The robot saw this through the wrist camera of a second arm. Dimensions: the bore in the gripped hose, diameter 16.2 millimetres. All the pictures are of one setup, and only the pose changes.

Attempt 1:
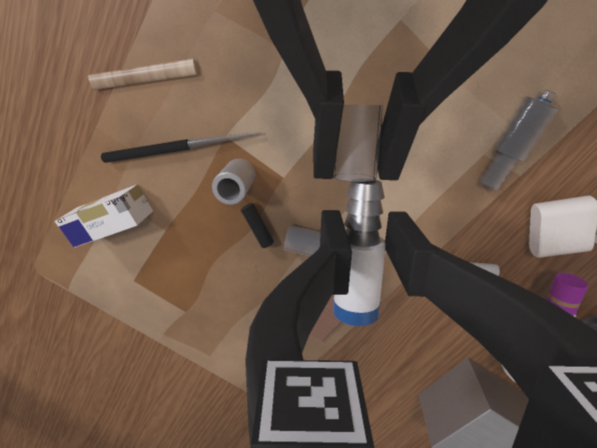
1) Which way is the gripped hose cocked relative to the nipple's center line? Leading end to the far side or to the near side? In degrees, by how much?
0°

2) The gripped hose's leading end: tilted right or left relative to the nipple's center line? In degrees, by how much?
0°

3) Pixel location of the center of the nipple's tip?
(366, 181)

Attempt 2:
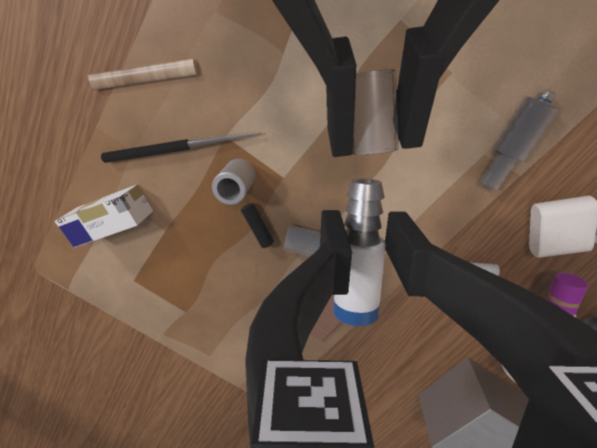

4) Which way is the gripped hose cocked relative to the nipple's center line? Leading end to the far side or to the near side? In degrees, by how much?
near side, 1°

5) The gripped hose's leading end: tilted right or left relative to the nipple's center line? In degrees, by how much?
right, 8°

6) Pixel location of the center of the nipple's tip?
(366, 181)

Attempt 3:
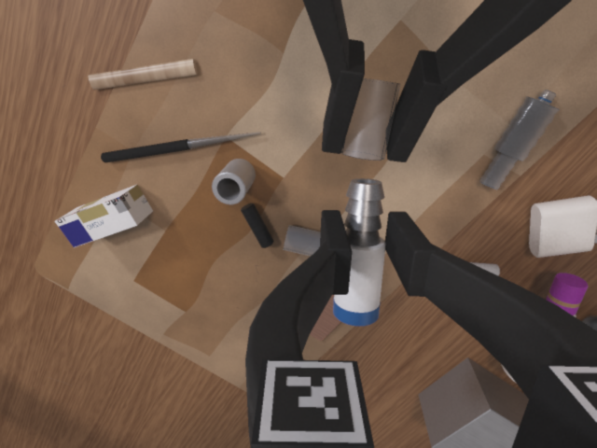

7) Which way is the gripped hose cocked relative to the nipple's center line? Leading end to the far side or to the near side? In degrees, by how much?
far side, 1°

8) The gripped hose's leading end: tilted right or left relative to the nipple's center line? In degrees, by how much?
left, 7°

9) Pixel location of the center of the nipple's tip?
(366, 181)
